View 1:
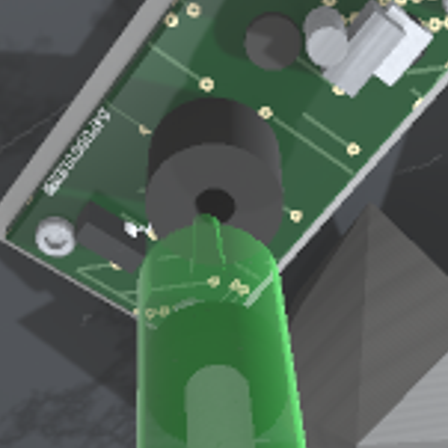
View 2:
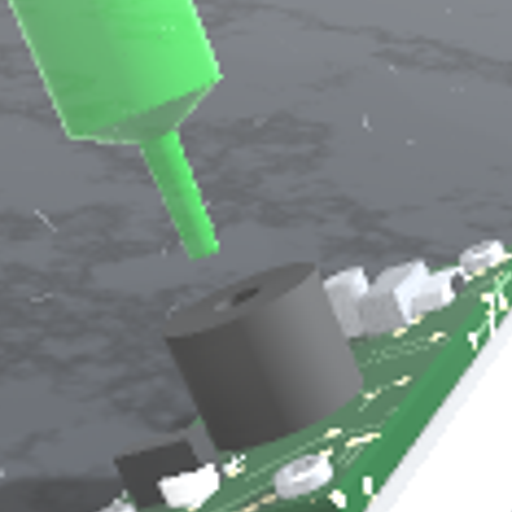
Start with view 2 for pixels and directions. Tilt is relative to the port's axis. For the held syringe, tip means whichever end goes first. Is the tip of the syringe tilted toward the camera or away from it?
toward

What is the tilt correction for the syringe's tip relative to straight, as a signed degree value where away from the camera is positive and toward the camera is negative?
+3°

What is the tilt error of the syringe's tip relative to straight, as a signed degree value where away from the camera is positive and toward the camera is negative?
-3°

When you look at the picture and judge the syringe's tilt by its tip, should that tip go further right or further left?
The tip should go further right.

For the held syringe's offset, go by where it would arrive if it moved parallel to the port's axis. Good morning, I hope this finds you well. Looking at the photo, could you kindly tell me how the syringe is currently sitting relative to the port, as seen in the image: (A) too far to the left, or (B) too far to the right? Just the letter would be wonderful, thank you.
A
